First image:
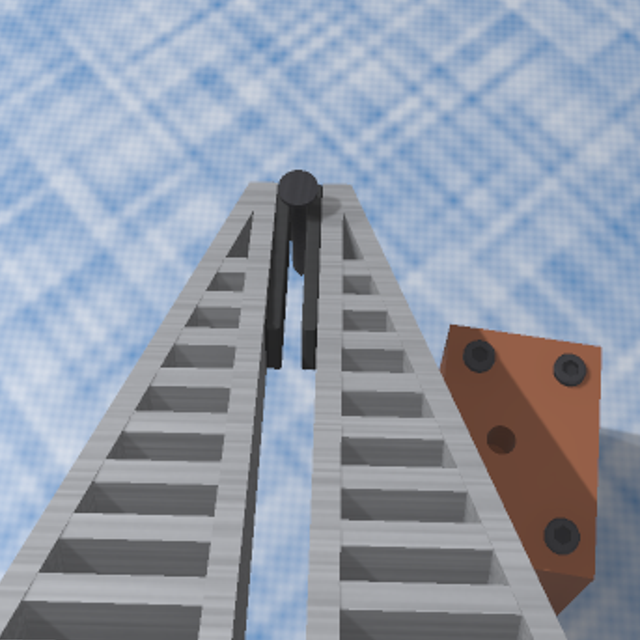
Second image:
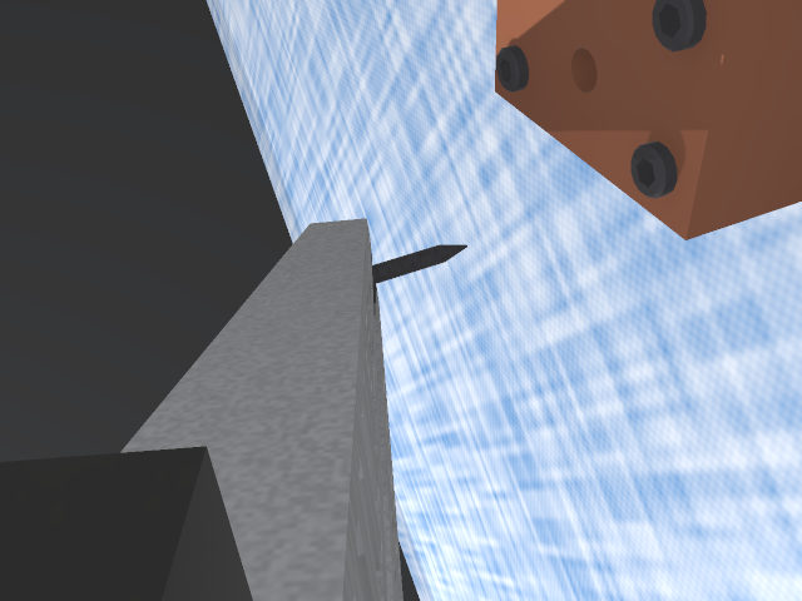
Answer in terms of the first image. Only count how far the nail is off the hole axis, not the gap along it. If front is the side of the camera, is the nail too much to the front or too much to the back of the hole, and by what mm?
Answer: Too much to the back, 22.8 mm.

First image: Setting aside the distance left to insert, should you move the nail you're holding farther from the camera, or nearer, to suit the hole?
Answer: Nearer

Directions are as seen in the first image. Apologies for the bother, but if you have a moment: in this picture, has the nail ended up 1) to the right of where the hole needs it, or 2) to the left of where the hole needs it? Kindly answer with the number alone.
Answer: 2

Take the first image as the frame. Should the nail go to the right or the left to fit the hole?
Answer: It should go to the right.
